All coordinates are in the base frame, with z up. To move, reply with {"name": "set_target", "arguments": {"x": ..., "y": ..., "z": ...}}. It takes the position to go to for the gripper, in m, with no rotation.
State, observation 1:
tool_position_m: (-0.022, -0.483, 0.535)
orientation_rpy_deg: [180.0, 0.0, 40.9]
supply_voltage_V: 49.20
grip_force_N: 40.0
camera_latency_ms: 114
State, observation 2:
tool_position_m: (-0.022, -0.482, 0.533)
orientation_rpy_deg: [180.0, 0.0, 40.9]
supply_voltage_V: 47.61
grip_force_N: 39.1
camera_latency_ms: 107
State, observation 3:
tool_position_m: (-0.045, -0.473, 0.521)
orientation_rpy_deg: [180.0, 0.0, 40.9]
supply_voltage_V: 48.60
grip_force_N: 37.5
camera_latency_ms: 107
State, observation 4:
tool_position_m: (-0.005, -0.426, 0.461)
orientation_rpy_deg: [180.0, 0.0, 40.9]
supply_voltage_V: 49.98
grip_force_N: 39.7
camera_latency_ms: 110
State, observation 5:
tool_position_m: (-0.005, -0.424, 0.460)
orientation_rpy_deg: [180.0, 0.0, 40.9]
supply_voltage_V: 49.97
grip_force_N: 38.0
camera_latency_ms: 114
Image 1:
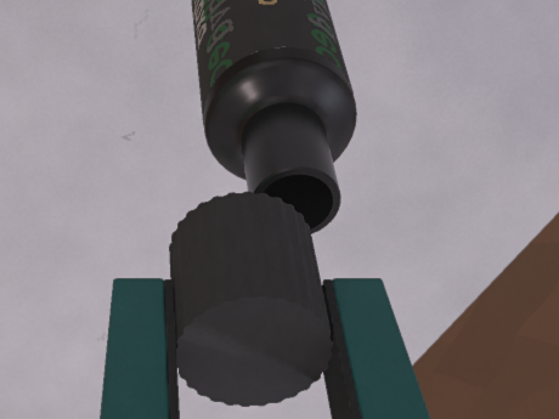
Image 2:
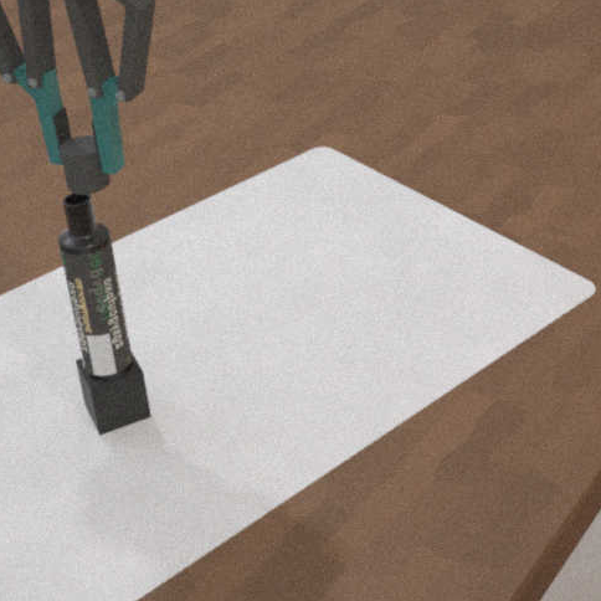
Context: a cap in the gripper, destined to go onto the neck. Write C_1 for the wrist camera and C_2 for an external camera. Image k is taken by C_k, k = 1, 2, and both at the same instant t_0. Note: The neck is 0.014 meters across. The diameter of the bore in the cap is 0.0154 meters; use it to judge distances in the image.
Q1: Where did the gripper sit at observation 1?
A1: (-0.022, -0.483, 0.535)

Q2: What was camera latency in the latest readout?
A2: 114 ms

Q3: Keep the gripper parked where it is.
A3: {"name": "set_target", "arguments": {"x": -0.005, "y": -0.424, "z": 0.460}}
